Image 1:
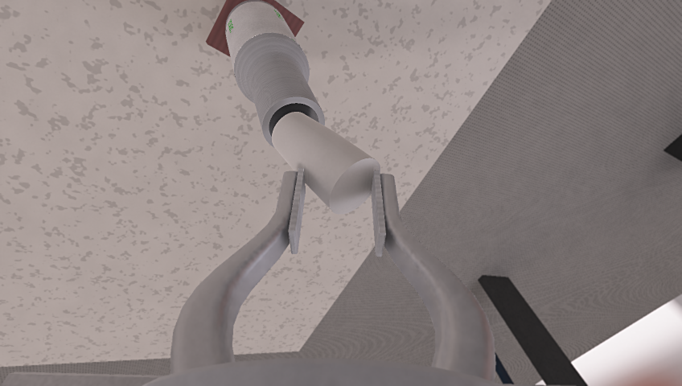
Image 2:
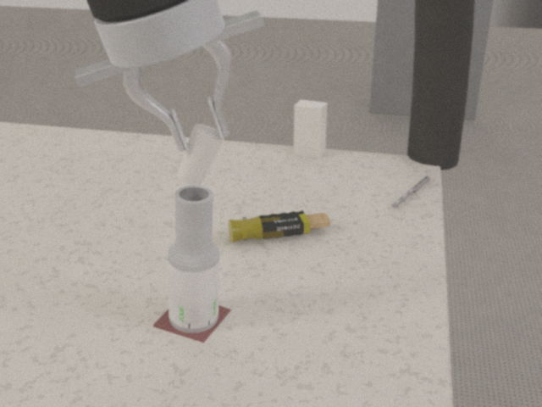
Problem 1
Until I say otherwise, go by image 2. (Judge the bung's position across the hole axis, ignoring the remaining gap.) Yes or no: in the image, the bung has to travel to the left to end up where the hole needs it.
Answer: No
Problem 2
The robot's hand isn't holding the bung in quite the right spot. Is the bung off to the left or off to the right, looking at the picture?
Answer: It's off to the left.
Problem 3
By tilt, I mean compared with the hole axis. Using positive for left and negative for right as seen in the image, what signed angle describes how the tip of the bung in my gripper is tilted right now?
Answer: 21.0°
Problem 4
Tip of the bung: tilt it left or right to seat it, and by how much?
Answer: Right by 21.0°
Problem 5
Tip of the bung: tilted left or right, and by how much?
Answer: Left by 21.0°
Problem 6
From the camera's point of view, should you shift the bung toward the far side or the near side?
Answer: The near side
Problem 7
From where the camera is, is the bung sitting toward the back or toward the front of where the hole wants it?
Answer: back
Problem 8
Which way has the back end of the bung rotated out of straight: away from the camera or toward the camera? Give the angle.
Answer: Away from the camera, 1.7°
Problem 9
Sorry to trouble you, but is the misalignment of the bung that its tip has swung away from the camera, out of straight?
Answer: No
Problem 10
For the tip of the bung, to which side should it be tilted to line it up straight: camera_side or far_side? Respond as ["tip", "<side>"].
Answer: ["tip", "far_side"]
